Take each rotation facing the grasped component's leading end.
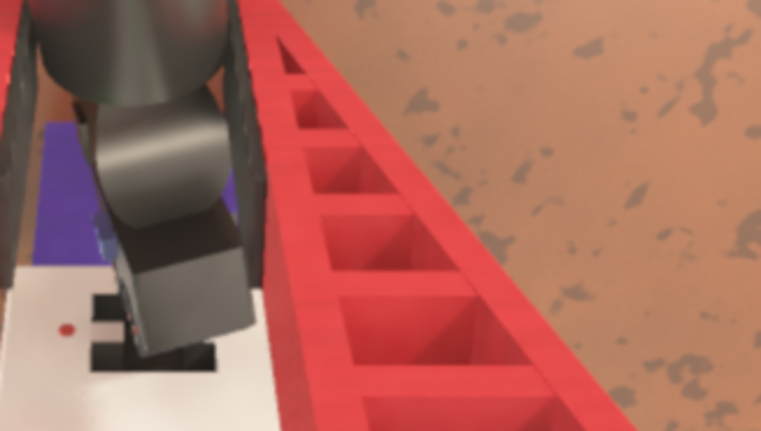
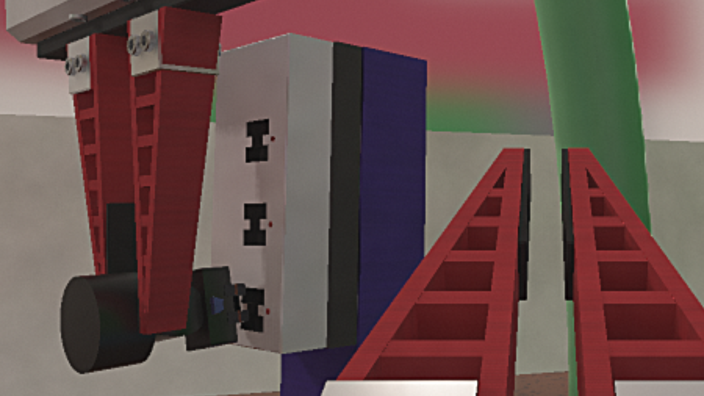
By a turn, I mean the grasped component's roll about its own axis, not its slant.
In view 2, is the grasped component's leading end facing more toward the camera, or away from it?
Away
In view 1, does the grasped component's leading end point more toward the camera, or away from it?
Away
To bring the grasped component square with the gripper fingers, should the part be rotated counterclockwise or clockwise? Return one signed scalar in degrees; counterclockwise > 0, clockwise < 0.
12
